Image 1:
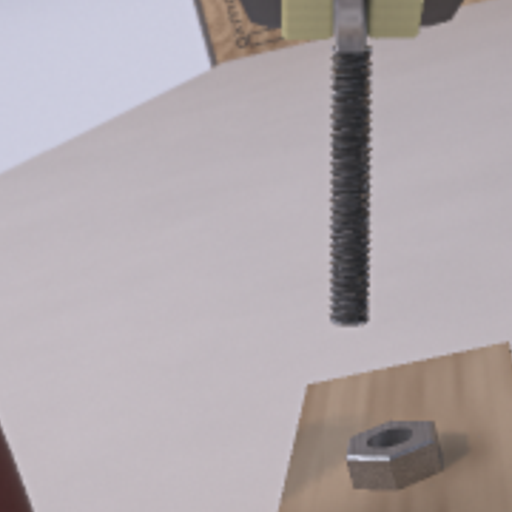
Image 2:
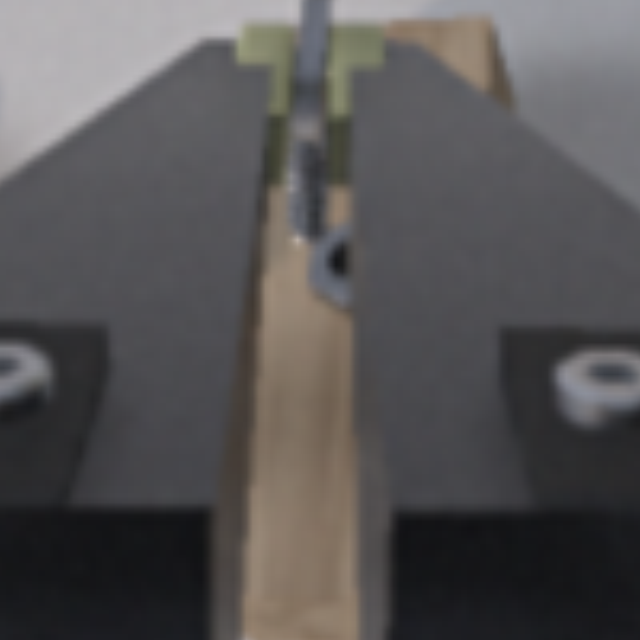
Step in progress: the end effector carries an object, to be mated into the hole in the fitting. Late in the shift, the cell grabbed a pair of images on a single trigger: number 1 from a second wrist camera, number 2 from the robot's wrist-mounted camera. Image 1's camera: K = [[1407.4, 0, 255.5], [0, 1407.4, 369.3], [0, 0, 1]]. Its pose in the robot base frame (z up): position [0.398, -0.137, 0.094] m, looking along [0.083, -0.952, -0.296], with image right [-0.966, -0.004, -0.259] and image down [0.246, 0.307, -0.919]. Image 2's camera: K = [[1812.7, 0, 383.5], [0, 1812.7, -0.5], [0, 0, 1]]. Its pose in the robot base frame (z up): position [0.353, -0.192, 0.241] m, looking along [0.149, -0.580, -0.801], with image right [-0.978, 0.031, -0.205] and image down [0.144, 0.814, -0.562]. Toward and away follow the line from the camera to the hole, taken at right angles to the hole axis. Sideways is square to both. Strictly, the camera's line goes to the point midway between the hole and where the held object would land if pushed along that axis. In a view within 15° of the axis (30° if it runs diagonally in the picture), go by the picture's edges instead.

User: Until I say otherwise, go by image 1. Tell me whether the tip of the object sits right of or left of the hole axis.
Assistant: left
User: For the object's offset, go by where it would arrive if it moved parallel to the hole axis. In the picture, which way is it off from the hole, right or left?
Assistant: left
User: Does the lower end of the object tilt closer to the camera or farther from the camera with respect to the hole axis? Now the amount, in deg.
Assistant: 1.1° farther
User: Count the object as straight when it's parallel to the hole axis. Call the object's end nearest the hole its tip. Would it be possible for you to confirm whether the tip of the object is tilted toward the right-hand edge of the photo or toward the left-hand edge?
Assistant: It is tilted toward the left-hand edge.
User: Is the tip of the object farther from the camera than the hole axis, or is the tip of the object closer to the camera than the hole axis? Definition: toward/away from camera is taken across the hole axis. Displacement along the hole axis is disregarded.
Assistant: closer
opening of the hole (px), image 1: (390,437)
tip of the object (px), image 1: (349,321)
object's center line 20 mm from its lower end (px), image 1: (350,156)
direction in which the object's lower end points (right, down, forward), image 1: [0.01, 0.95, 0.32]
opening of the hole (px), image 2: (349,259)
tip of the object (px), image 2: (309,226)
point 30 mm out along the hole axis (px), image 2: (294,146)
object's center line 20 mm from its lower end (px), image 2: (310,145)
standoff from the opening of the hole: 0.017 m
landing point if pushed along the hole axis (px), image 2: (340,287)
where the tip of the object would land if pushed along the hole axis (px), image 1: (382,451)
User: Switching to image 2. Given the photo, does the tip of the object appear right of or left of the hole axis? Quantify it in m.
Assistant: 0.003 m left
